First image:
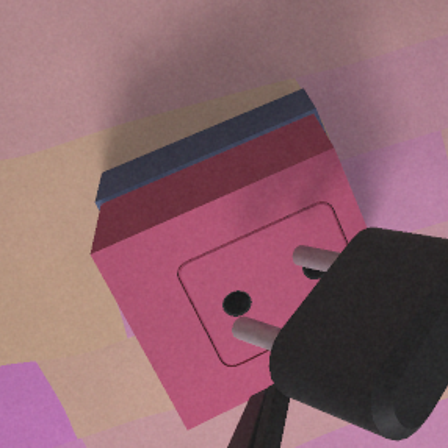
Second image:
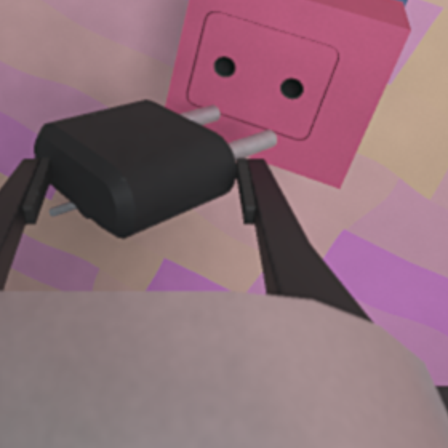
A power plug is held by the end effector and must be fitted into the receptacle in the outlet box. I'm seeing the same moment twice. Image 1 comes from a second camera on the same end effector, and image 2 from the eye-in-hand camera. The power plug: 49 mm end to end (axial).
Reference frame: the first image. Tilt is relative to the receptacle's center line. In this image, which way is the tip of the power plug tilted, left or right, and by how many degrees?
Left, 32 degrees
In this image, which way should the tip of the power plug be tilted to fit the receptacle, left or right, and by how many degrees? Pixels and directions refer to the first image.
Right, 32 degrees
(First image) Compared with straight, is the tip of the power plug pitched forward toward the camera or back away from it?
The tip is pitched back away from the camera.
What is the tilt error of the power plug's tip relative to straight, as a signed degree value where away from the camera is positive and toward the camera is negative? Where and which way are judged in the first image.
+7°
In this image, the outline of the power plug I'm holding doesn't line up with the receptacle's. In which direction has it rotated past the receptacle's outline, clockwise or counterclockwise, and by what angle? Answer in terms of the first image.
Counterclockwise, 12°.
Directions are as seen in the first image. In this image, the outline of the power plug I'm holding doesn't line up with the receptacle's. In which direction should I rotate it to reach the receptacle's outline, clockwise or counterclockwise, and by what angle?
Clockwise, 12°.
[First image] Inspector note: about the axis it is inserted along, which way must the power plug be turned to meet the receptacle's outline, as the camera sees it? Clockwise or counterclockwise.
clockwise
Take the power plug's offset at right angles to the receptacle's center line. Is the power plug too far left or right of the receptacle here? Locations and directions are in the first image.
left
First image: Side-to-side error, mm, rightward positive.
-1.5 mm
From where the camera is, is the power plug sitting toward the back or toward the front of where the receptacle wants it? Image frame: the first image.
front
